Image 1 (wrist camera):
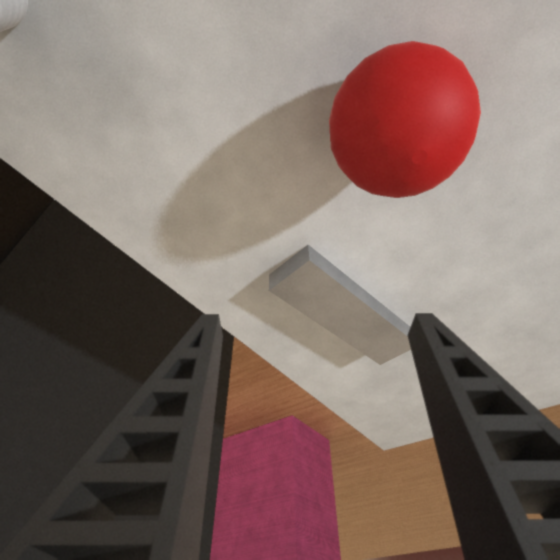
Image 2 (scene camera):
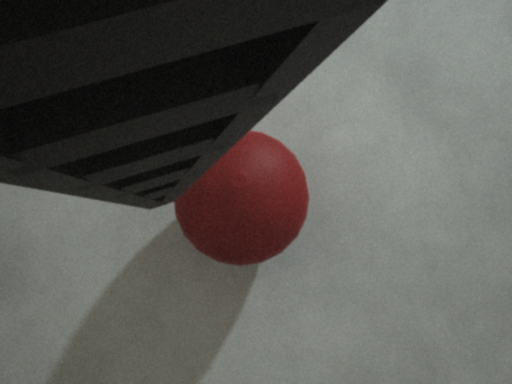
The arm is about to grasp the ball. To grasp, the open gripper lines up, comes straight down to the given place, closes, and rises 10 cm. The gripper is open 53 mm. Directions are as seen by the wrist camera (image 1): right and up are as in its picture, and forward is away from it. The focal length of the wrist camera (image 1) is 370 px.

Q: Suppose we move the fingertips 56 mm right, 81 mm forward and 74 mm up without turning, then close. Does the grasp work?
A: No

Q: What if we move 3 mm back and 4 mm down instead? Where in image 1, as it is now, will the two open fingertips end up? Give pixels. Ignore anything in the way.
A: [219, 340] and [415, 339]

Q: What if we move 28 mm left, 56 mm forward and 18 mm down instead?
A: [176, 351] and [299, 350]
